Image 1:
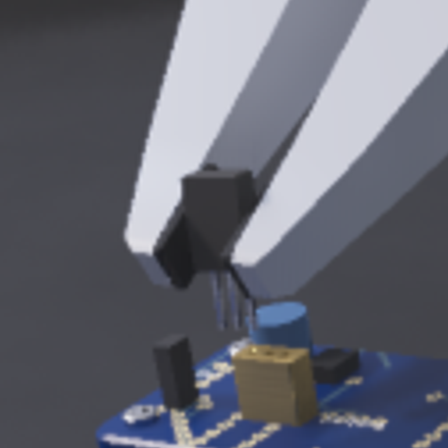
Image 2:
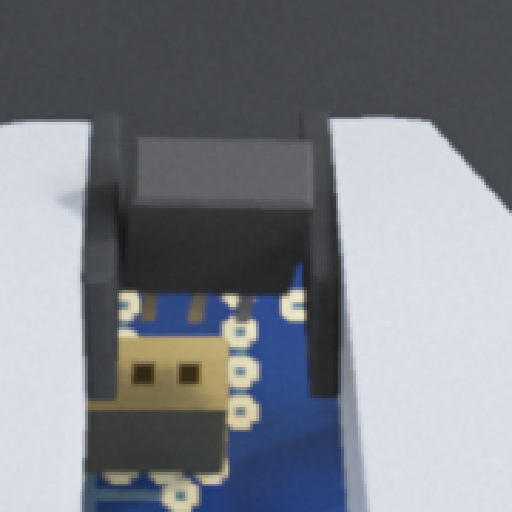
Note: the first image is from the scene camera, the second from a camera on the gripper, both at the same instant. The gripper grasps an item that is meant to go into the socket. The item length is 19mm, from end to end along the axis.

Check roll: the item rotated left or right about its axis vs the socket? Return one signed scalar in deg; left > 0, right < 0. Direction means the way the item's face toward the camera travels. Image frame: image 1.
0
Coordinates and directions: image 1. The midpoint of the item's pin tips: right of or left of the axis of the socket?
Left
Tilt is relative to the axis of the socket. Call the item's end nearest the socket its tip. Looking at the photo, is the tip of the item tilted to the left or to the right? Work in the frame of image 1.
To the left.
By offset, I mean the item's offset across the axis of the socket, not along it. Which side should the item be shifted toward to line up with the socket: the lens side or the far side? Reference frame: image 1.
the lens side
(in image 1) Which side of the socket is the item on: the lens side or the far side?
the far side
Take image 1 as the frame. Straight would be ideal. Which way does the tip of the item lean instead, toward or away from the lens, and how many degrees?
Toward the lens, 7°
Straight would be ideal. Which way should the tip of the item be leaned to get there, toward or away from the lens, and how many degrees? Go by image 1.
Away from the lens, 7°
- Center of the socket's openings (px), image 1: [269, 353]
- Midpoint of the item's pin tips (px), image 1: [238, 328]
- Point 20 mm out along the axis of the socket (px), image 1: [241, 199]
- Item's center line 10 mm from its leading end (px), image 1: [227, 249]
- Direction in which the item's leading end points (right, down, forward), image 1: [0.15, 0.93, 0.34]
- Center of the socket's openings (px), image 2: [142, 373]
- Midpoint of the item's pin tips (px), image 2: [194, 316]
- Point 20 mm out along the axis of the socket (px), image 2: [142, 190]
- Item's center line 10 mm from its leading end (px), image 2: [208, 245]
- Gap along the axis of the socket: 4 mm
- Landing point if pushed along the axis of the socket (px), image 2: [193, 347]
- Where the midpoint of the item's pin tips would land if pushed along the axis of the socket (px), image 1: [244, 356]
